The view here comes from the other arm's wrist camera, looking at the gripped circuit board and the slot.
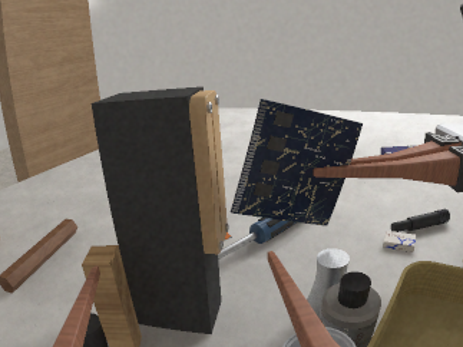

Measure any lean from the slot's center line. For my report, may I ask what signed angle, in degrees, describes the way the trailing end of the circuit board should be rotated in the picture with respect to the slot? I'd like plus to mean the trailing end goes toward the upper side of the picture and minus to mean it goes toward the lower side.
+11°
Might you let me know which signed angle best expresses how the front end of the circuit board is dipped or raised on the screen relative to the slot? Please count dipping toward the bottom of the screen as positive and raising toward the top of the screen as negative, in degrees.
-11°
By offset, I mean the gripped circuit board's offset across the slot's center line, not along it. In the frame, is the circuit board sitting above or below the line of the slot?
Above
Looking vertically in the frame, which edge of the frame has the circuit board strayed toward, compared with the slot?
The top edge
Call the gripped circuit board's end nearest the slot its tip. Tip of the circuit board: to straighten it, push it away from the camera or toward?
Away
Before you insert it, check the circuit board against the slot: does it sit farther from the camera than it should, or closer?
Farther
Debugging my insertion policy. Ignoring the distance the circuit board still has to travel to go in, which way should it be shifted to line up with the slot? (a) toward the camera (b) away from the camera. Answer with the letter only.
a
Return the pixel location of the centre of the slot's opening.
(217, 173)
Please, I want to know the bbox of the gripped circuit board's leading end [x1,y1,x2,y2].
[230, 100, 260, 210]
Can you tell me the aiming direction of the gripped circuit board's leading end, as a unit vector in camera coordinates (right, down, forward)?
[-0.98, -0.19, -0.07]
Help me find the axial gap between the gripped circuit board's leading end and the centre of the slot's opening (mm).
11.7
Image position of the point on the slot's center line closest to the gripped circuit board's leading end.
(240, 173)
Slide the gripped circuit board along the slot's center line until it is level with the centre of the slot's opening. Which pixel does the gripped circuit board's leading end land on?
(224, 158)
